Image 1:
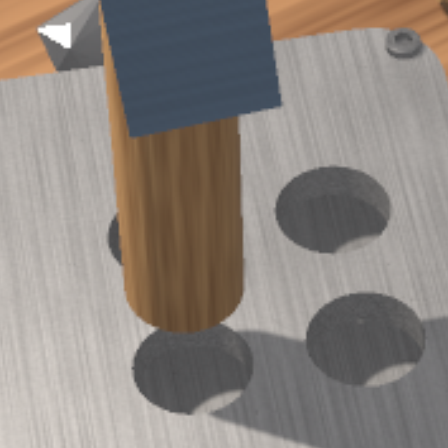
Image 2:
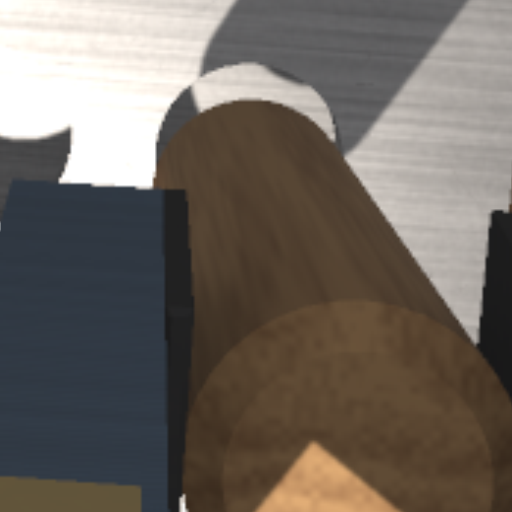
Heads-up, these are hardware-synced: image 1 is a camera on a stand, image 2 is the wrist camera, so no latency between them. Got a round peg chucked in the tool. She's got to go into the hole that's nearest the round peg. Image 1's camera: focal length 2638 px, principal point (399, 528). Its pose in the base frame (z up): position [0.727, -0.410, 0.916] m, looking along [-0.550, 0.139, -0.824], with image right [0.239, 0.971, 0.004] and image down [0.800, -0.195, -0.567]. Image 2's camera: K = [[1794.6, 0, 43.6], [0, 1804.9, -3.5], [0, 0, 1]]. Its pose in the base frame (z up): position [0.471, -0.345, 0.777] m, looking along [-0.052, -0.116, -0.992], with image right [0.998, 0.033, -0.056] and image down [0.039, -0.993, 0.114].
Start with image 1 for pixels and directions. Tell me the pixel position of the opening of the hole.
(192, 366)
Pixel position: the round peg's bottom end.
(184, 294)
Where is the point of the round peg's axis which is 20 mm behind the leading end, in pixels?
(179, 203)
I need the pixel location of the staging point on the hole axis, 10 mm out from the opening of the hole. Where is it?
(188, 324)
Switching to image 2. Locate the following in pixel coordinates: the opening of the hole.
(248, 156)
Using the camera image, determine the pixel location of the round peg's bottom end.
(248, 192)
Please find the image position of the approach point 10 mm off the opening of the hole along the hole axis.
(254, 178)
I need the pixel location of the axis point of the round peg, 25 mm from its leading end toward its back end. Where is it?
(273, 259)
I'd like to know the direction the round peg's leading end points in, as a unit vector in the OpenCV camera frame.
[0.04, -0.09, 0.99]
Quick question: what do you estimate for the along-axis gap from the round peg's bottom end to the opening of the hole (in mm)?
15.8
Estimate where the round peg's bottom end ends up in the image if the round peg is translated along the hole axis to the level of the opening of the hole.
(239, 156)
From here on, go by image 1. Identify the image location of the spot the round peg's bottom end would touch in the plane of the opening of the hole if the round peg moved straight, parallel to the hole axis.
(191, 361)
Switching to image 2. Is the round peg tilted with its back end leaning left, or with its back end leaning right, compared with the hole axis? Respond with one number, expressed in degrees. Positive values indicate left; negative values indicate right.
-1
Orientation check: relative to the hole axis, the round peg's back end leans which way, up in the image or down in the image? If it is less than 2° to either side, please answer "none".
none
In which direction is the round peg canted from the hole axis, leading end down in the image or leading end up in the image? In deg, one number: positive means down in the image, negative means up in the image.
1
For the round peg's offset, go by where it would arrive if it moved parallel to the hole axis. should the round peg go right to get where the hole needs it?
yes
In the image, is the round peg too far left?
Yes
